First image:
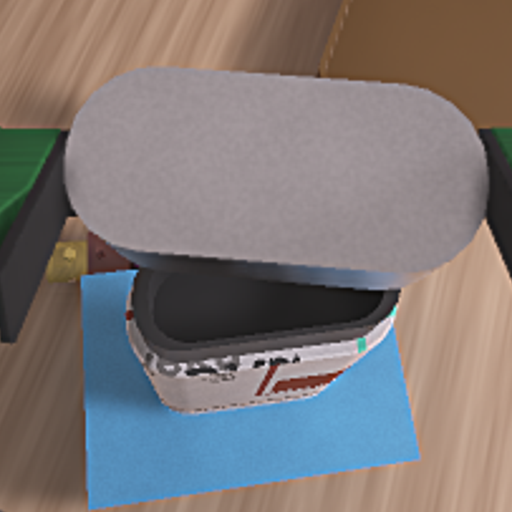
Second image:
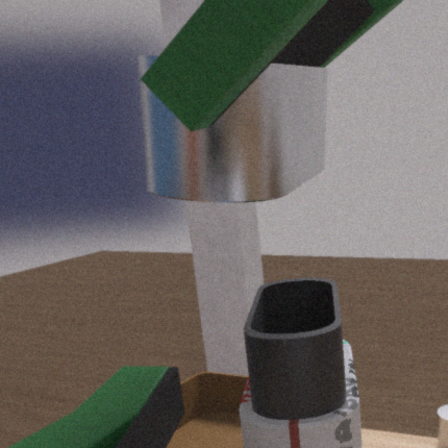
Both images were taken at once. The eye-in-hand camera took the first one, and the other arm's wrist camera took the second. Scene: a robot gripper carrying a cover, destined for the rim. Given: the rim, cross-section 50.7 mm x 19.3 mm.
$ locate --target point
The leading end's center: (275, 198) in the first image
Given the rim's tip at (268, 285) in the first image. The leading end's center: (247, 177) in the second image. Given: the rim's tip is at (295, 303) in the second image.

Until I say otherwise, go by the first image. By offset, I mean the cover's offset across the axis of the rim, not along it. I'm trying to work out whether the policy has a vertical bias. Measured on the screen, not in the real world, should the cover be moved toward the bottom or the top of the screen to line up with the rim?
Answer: Bottom
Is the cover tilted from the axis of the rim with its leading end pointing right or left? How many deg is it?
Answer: Right, 4 deg
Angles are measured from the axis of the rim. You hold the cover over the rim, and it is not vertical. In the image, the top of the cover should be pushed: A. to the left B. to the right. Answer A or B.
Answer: B
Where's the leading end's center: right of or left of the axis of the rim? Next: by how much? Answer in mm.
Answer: Left, 0.7 mm
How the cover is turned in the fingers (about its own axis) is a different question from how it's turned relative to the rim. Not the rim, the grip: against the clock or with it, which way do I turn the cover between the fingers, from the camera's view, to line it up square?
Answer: against
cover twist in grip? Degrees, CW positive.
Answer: +5°
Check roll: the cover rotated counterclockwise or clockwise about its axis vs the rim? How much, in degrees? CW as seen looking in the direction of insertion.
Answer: Clockwise, 12 deg
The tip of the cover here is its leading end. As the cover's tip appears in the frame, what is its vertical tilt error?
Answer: Tip tilted up
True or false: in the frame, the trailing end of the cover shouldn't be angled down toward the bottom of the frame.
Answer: True
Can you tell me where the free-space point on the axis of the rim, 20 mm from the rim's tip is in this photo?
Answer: (276, 258)
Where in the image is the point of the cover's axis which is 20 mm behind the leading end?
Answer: (274, 169)
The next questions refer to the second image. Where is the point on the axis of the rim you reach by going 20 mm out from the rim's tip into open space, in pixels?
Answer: (287, 213)
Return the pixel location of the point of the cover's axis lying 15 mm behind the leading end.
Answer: (246, 102)
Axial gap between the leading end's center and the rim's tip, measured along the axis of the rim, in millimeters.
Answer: 27.9 mm
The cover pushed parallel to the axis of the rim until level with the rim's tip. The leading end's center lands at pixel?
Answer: (260, 305)
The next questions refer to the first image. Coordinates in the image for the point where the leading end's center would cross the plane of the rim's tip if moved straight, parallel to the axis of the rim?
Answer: (264, 244)
